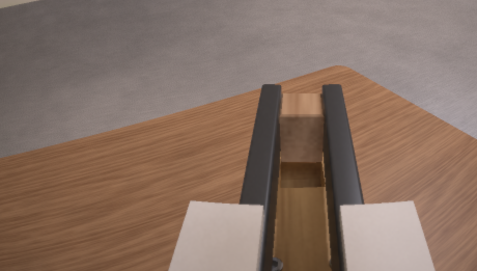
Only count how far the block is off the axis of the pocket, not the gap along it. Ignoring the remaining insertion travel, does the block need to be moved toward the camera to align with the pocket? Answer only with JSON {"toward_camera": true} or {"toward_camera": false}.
{"toward_camera": true}
